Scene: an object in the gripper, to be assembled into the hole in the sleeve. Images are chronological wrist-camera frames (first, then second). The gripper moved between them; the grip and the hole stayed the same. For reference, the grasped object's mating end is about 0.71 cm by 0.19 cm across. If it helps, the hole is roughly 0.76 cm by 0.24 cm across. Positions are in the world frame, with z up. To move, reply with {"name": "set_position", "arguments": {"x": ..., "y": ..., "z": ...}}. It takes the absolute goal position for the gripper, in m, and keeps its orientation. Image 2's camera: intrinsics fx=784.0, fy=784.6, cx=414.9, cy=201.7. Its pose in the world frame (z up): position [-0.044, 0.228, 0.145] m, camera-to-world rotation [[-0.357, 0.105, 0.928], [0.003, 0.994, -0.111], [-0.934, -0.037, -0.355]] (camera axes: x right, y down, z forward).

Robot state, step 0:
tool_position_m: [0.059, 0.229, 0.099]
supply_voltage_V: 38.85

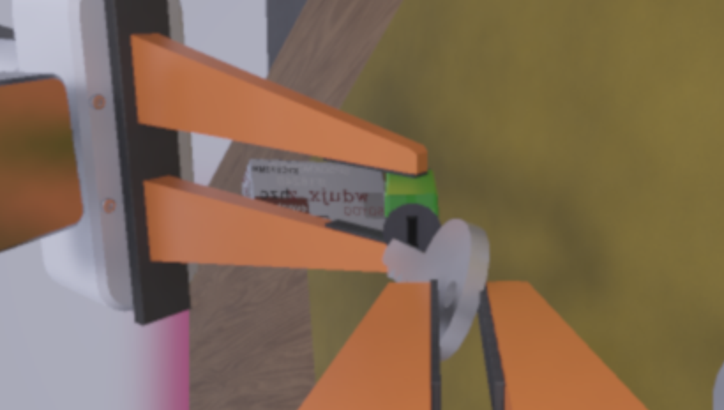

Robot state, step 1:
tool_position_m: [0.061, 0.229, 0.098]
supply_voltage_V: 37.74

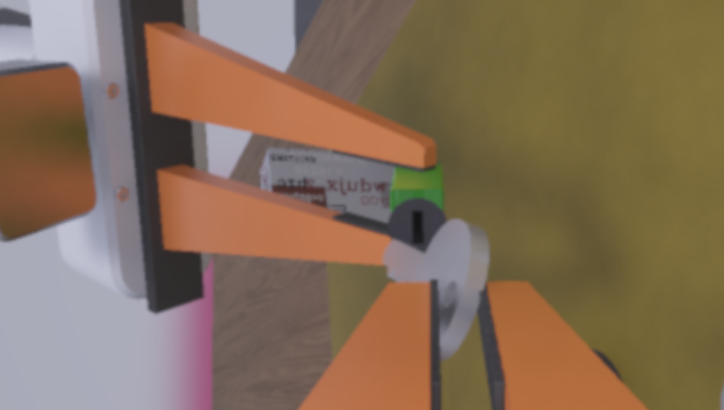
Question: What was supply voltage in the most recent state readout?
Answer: 37.74 V
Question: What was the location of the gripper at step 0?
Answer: [0.059, 0.229, 0.099]
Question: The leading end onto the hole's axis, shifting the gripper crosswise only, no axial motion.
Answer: {"name": "set_position", "arguments": {"x": 0.059, "y": 0.229, "z": 0.093}}
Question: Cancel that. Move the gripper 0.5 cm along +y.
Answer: {"name": "set_position", "arguments": {"x": 0.061, "y": 0.234, "z": 0.098}}
